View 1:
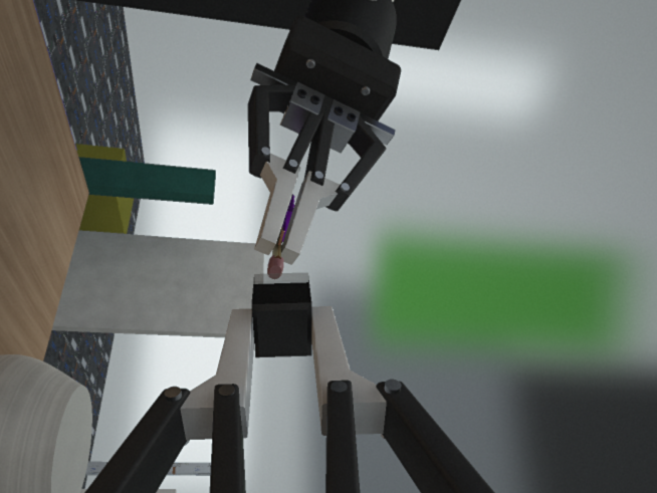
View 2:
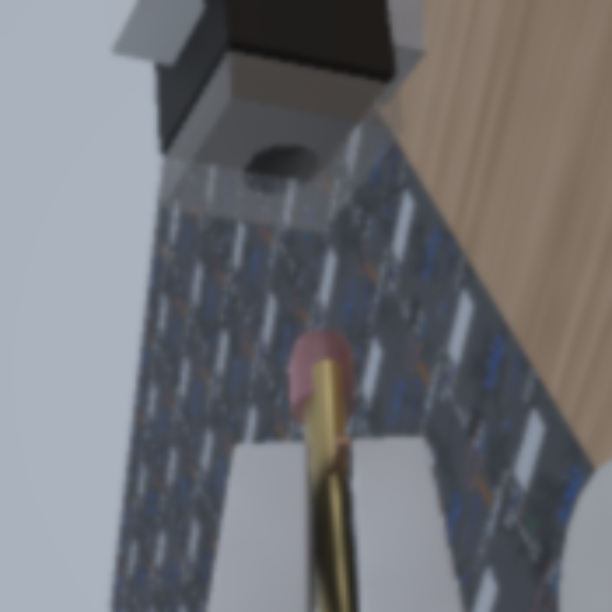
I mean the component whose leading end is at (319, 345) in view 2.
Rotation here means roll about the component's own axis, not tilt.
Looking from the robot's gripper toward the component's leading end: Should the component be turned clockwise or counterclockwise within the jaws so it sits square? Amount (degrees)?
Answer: Counterclockwise, 8.5 degrees
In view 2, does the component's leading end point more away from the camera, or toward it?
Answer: Away
